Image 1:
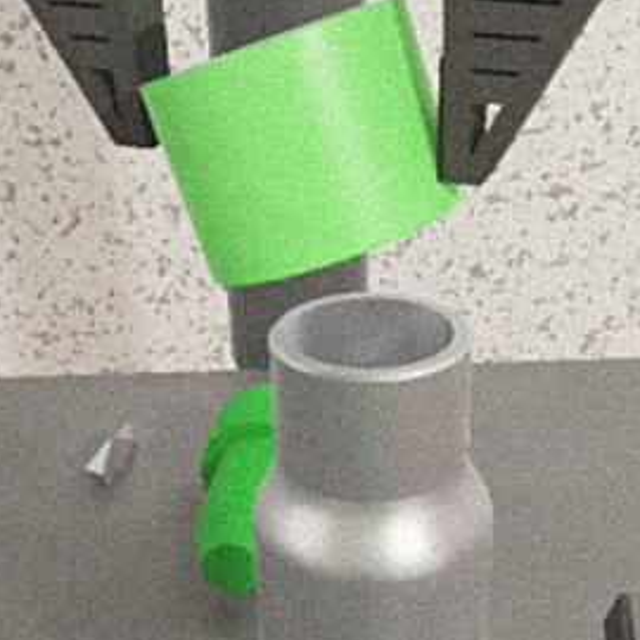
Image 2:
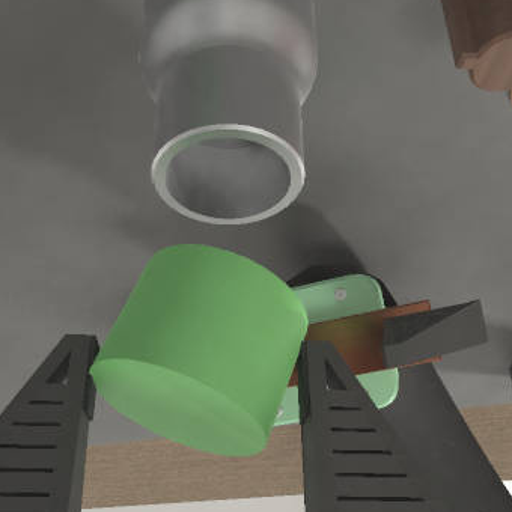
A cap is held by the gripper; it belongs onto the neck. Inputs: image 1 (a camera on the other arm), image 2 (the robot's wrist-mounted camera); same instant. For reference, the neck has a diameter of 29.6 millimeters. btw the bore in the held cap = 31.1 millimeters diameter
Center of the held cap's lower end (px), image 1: [337, 237]
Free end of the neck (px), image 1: [370, 331]
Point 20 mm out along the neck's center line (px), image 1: [369, 196]
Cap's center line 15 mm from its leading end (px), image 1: [298, 121]
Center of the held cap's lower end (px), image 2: [225, 301]
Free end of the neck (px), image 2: [227, 181]
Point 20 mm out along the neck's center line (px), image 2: [227, 271]
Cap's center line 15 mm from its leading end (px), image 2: [197, 364]
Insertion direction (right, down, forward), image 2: [0.00, -0.90, 0.45]
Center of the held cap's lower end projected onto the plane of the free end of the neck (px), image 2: [226, 221]
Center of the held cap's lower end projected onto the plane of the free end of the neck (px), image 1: [340, 370]
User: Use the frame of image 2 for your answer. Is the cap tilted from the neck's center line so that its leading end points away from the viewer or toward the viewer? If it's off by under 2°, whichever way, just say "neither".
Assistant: Away
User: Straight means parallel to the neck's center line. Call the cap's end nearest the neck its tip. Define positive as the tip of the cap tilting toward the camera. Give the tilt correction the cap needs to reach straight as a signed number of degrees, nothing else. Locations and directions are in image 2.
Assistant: 5
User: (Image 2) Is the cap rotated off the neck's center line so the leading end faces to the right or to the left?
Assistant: Right
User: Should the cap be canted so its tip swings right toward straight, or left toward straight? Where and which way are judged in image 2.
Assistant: Left
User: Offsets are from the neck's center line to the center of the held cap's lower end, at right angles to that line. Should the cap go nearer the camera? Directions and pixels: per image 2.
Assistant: Yes
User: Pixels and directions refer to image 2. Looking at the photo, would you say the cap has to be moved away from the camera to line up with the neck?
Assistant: No
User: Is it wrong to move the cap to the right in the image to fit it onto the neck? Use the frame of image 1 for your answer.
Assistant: No
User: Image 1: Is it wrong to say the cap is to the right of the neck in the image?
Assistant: Yes
